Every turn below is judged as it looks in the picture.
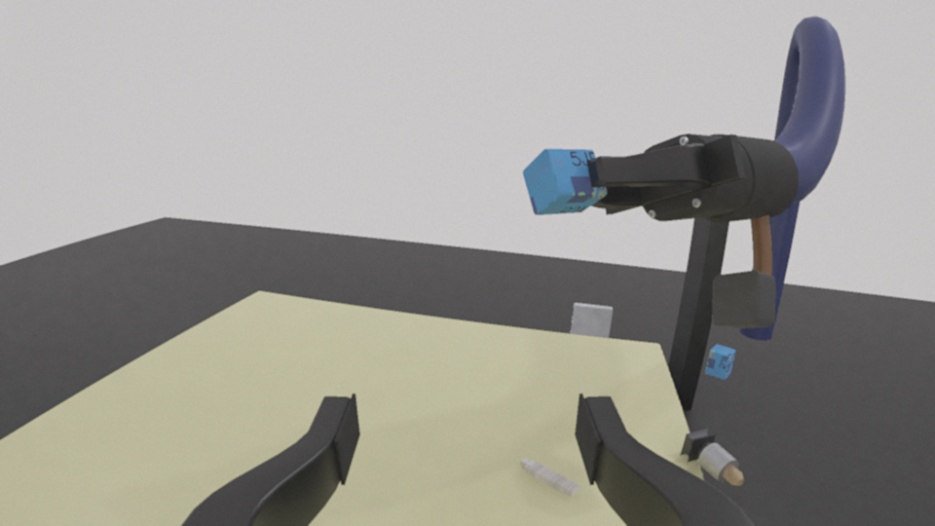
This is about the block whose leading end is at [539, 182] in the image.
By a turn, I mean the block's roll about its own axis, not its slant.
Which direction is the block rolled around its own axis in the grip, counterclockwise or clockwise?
counterclockwise
